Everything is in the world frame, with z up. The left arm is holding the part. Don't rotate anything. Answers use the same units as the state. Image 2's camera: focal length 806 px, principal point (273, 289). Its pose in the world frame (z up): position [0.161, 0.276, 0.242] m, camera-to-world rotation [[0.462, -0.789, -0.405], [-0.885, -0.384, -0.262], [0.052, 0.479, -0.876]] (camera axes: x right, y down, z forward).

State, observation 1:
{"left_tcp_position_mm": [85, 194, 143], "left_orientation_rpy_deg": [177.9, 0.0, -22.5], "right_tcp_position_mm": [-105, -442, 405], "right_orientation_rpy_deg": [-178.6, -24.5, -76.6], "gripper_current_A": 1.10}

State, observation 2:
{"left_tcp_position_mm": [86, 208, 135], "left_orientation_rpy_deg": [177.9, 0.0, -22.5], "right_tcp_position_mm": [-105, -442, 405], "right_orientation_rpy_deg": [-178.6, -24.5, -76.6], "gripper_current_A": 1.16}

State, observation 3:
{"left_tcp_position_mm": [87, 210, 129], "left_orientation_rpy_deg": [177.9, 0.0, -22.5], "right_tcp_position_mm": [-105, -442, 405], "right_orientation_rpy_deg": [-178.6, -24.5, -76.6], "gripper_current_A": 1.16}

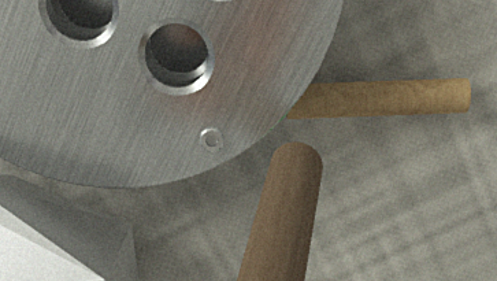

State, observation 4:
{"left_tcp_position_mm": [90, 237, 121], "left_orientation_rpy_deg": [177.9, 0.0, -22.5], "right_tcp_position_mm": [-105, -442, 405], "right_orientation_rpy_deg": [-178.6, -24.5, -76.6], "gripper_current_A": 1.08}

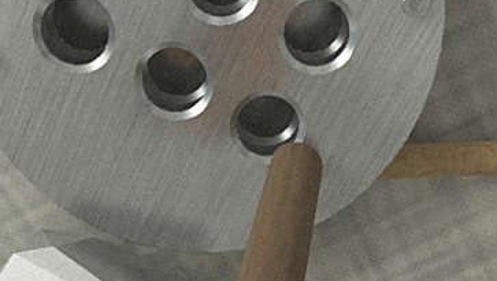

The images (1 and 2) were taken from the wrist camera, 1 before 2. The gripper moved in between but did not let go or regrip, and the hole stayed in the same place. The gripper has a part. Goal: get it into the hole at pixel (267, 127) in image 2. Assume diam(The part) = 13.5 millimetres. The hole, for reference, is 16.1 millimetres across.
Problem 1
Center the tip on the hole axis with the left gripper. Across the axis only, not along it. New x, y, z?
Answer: [95, 248, 121]

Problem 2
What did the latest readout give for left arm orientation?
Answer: [177.9, 0.0, -22.5]

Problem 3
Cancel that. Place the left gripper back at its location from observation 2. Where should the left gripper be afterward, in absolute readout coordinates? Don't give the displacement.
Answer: [86, 208, 135]
